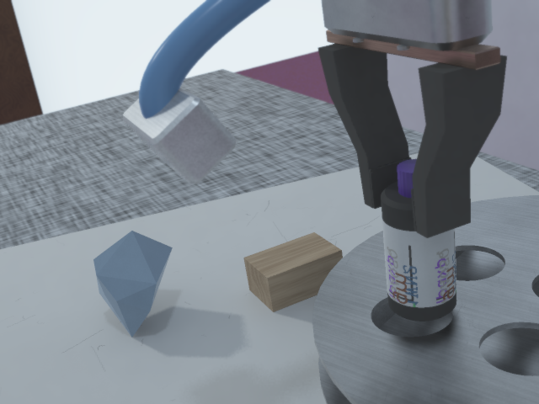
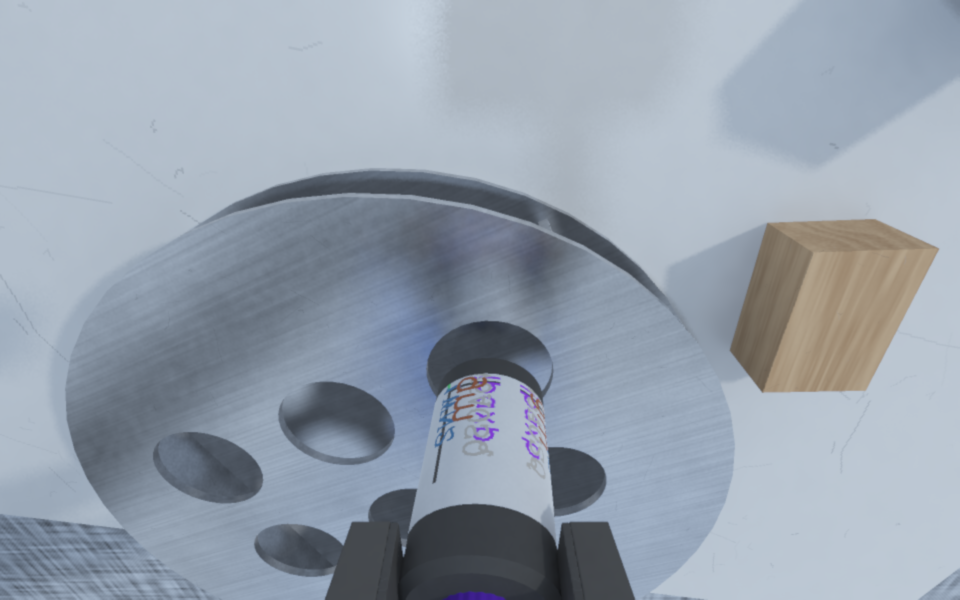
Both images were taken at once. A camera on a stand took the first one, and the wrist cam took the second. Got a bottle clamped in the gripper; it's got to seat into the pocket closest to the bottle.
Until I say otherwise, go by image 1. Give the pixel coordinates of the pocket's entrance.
[411, 313]

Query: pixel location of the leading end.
[422, 304]

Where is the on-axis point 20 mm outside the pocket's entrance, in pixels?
[408, 277]

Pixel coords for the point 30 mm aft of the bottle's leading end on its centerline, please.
[419, 250]

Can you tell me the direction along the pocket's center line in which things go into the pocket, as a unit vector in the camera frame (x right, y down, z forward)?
[0.14, 0.91, 0.39]

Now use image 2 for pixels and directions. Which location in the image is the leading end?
[490, 395]

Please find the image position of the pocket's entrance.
[489, 373]

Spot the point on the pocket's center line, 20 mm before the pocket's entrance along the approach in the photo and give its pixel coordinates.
[489, 422]

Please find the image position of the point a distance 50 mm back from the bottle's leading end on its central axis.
[481, 558]

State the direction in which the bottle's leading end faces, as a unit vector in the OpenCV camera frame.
[0.06, -0.50, 0.86]

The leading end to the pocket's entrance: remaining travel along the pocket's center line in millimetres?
2.6 mm

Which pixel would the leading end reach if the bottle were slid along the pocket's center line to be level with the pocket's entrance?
[490, 389]

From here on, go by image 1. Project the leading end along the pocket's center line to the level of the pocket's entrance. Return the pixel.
[422, 308]

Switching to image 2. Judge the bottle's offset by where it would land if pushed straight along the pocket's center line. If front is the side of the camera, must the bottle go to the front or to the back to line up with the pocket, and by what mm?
To the front, 6.4 mm.

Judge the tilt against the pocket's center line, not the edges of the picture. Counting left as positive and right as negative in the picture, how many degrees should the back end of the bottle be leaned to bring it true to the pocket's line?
-2°

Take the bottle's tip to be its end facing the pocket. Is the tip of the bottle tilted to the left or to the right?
The tip is tilted to the right.
